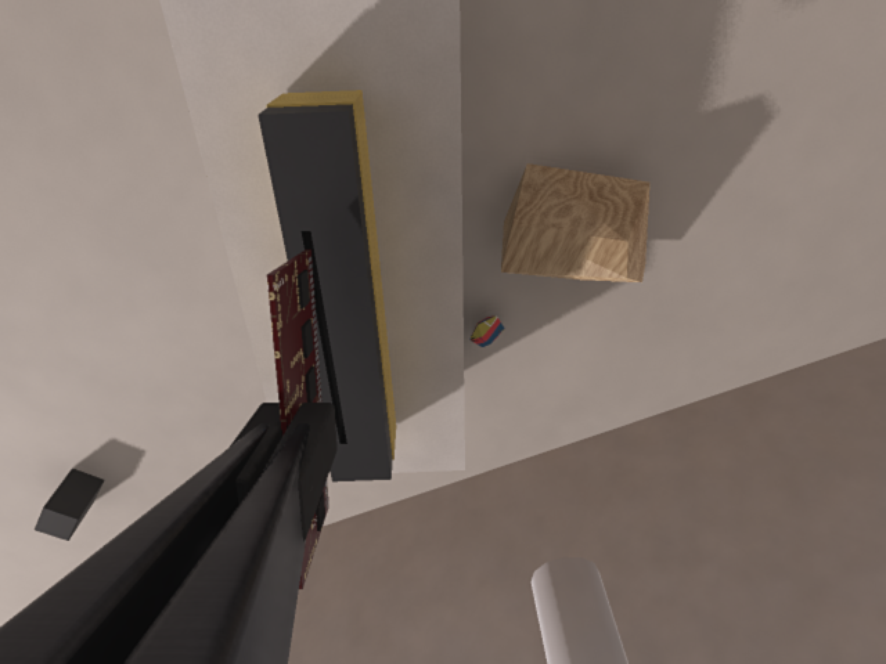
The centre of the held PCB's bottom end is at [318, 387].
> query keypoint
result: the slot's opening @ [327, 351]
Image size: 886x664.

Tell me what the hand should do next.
Tilt the held PCB's rear end 6° right and 14° to the far side, pivoting on its leading end. Twist it 2° counterclockwise, as seen from its rear end. Then slide it straight in.
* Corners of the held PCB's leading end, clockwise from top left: [306, 256], [311, 256], [328, 500], [324, 500]
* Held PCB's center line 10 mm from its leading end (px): [311, 401]
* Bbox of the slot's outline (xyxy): [301, 233, 347, 442]
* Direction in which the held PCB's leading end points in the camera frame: [0.00, -0.30, 0.96]
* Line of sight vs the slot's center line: 36°
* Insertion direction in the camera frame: [-0.02, -0.53, 0.85]
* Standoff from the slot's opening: 20.2 mm
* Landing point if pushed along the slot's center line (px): [328, 351]
